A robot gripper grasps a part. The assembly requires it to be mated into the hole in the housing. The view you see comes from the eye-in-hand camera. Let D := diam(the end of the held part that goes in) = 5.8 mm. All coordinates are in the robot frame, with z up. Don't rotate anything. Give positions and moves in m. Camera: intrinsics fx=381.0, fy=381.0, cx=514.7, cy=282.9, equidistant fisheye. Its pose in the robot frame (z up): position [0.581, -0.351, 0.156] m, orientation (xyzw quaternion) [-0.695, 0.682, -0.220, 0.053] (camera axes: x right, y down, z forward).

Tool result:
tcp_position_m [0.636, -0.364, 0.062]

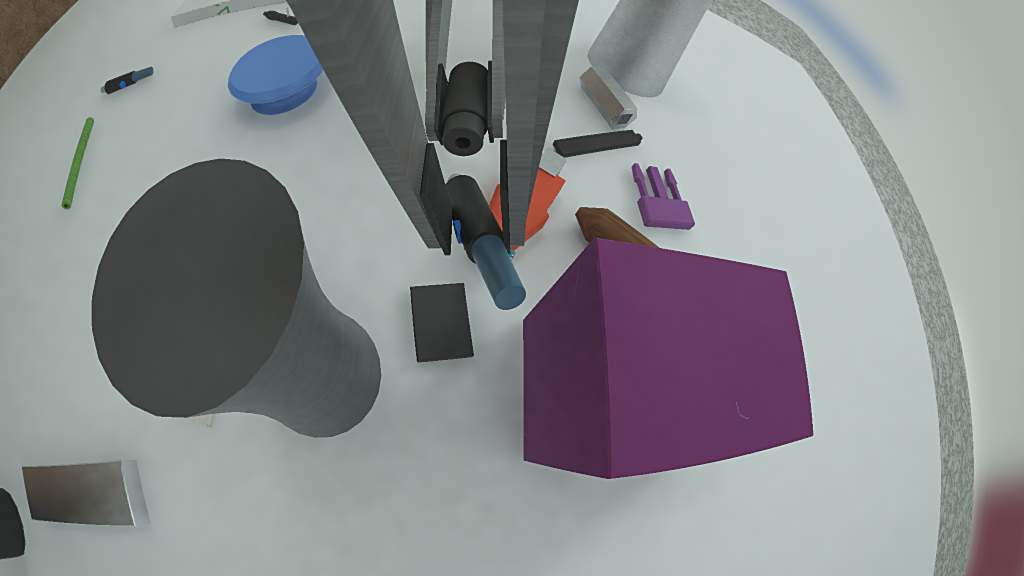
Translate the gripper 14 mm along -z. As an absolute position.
[0.636, -0.364, 0.048]
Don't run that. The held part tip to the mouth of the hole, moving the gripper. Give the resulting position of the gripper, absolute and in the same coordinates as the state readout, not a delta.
[0.655, -0.366, 0.061]
